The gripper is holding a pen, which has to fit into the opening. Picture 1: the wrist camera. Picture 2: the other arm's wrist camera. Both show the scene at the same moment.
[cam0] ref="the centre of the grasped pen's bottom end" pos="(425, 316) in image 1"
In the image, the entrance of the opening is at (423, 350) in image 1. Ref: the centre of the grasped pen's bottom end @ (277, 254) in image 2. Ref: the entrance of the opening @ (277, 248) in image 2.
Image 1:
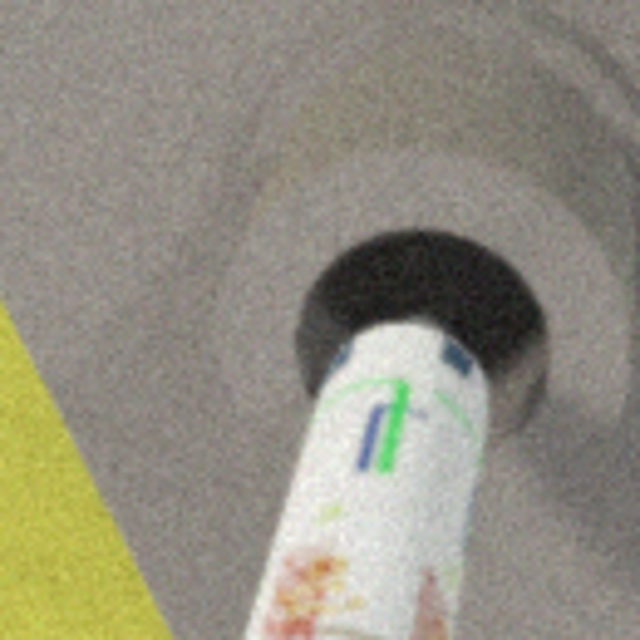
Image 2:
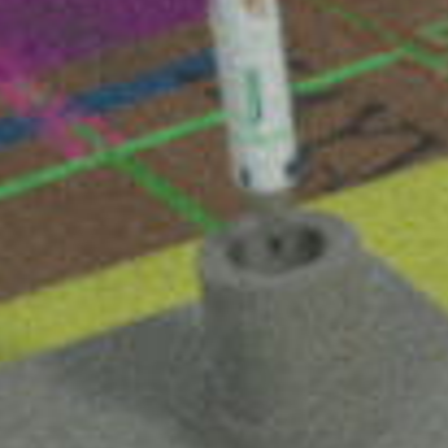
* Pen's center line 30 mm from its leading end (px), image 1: (372, 545)
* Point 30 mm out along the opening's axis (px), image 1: (370, 583)
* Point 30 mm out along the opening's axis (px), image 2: (251, 60)
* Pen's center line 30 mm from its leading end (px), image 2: (250, 65)
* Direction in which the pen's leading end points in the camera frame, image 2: [0.09, 0.89, 0.45]
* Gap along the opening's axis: 0.2 mm
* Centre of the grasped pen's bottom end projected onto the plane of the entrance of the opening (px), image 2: (277, 255)
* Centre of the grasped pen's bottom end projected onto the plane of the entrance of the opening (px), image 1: (425, 315)
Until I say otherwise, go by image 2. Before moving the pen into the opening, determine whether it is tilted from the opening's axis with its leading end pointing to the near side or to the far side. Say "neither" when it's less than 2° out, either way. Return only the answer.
neither
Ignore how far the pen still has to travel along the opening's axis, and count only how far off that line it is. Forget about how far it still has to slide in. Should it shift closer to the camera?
No
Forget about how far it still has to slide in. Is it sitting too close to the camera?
Yes
